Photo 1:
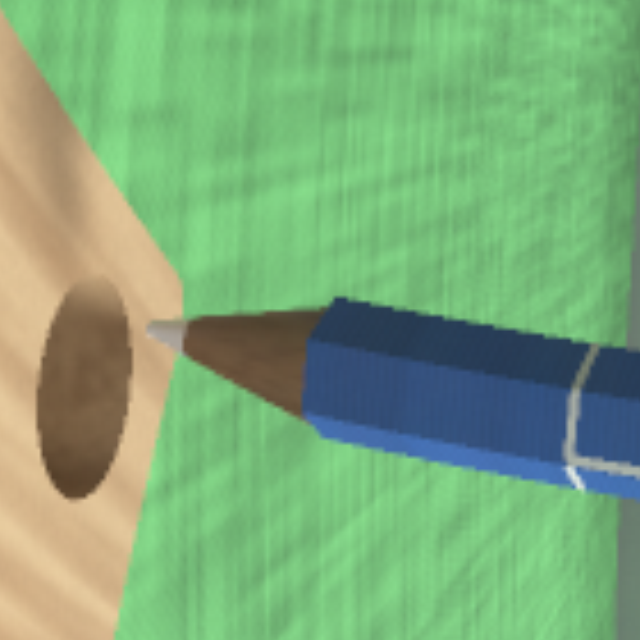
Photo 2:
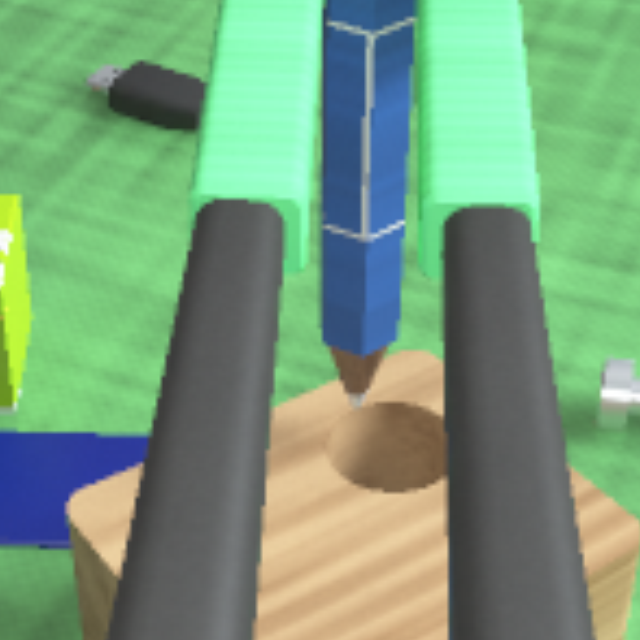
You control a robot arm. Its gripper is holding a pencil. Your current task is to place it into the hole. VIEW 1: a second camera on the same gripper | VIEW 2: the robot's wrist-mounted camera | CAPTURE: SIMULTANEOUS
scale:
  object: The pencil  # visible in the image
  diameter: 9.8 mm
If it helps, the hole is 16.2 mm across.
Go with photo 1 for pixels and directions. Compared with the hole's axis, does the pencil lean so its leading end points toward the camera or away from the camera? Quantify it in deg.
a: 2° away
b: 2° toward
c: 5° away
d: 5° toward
c
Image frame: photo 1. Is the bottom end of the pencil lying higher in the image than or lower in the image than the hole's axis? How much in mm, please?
higher, 5 mm
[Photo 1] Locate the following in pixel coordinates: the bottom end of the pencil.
(149, 327)
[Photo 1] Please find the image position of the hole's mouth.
(86, 387)
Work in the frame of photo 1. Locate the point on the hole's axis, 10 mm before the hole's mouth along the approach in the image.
(215, 409)
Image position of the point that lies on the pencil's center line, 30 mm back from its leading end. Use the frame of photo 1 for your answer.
(556, 411)
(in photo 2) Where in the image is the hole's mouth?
(393, 446)
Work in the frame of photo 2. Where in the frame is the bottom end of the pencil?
(355, 406)
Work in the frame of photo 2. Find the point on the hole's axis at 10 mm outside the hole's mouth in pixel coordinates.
(395, 385)
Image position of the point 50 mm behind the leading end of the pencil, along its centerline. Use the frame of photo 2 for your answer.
(366, 79)
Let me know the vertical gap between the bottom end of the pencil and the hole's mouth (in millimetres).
5 mm
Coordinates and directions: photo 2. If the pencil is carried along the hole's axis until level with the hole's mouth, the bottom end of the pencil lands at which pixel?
(355, 434)
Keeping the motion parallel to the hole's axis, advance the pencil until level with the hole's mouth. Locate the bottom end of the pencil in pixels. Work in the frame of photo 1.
(89, 317)
